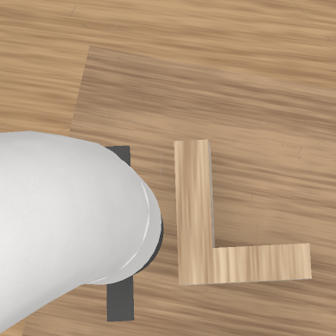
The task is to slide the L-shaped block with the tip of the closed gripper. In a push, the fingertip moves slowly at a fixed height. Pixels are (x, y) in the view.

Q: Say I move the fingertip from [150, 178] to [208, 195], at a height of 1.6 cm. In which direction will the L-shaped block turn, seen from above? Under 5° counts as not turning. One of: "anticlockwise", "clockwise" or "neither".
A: clockwise
